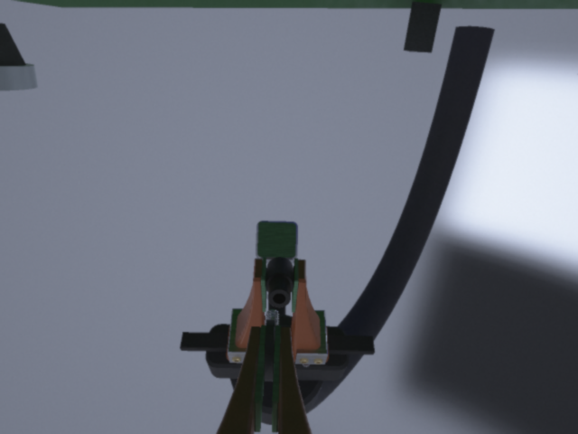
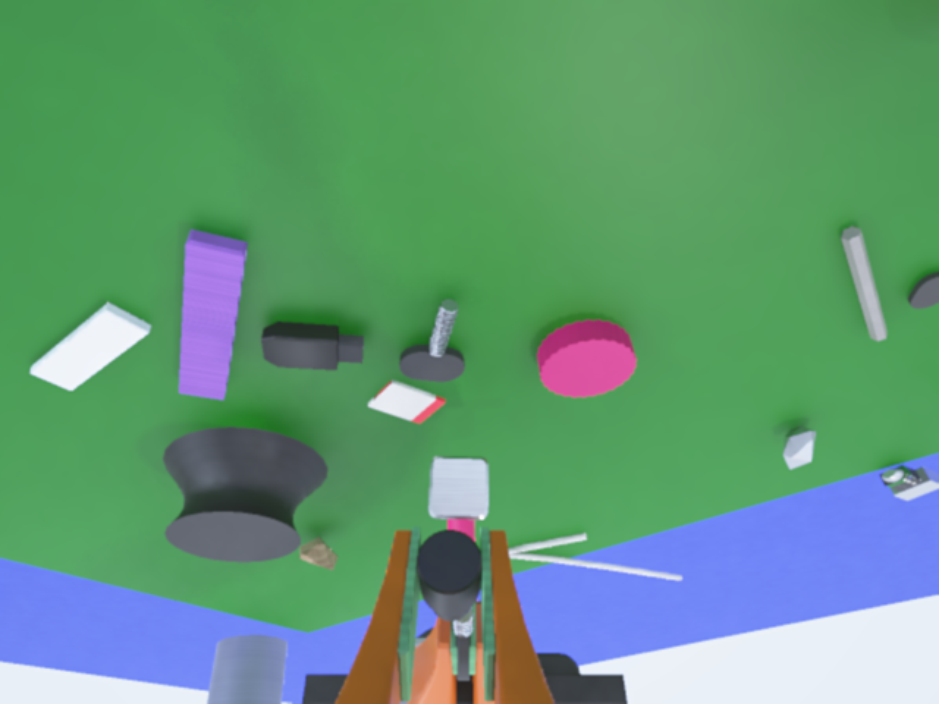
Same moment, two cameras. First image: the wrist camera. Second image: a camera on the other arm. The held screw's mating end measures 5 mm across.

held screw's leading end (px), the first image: (272,314)
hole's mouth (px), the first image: (279,298)
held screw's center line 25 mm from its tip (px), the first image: (269,363)
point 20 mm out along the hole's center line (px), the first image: (278,331)
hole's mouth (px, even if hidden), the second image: (451,599)
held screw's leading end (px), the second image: (463,612)
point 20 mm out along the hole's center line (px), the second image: (452,624)
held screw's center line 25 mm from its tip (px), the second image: (463,640)
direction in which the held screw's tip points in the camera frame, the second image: [0.00, -0.62, -0.78]
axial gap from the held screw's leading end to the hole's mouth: 10.2 mm
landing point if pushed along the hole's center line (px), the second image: (463,599)
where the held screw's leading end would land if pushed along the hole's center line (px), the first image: (272,298)

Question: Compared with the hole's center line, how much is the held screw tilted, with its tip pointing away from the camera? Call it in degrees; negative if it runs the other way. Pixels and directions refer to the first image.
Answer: 0
